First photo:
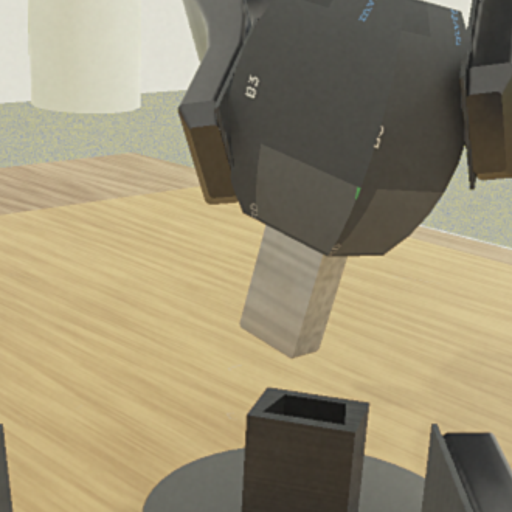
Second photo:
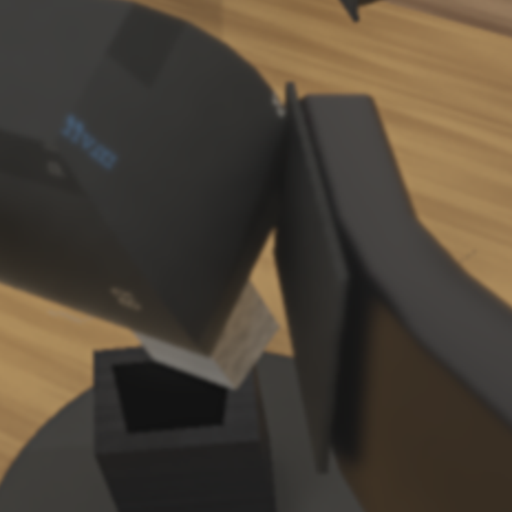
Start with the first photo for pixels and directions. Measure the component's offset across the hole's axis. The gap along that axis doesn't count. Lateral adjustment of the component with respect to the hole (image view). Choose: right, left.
Right

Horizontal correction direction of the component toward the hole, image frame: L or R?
R

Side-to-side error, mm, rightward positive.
-4.6 mm

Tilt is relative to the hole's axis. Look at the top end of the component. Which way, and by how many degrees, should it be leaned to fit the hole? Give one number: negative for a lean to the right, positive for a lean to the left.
+12°

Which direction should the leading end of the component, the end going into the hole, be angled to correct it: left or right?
right

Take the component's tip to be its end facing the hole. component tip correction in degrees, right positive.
12

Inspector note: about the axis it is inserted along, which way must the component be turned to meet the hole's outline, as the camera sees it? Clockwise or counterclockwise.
counterclockwise

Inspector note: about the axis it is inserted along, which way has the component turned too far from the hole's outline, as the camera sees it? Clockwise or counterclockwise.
clockwise

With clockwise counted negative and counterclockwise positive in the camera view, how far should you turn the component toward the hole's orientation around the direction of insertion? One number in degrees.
+31°

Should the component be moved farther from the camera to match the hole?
No
